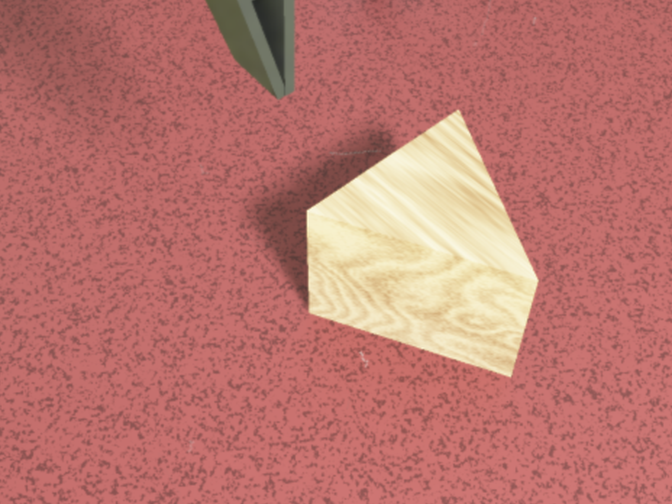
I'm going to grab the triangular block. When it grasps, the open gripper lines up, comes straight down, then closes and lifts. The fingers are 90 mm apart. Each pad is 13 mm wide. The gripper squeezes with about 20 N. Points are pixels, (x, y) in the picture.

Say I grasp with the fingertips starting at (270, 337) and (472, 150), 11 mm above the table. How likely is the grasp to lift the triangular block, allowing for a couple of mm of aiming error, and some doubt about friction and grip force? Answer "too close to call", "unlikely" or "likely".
likely
